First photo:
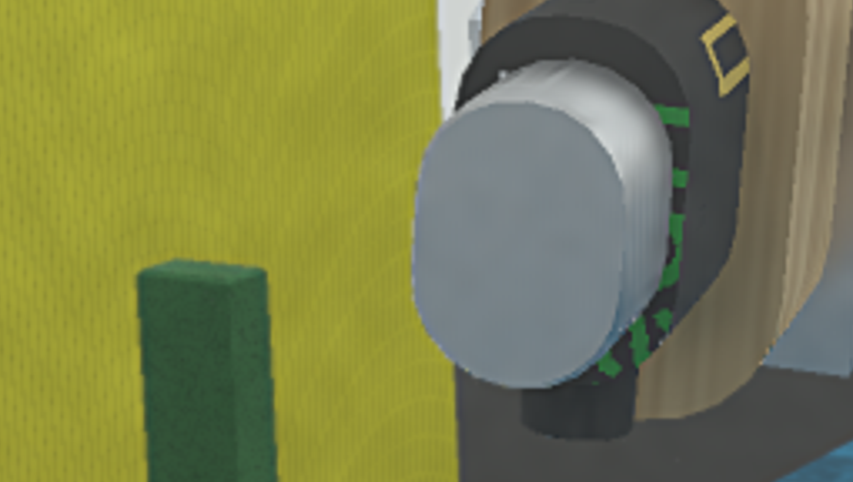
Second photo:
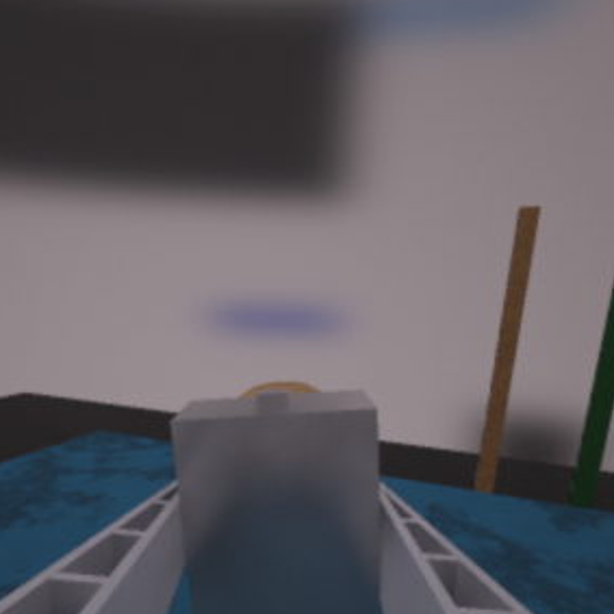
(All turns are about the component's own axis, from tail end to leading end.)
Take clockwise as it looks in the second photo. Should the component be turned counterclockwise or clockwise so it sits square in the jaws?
Clockwise
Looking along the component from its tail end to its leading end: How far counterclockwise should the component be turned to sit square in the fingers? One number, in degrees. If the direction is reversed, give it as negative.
-7
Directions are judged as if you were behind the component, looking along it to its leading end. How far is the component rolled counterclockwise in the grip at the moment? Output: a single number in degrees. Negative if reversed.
+7
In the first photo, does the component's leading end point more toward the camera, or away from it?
Toward
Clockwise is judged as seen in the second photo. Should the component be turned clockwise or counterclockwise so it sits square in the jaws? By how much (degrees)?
Clockwise, 7 deg
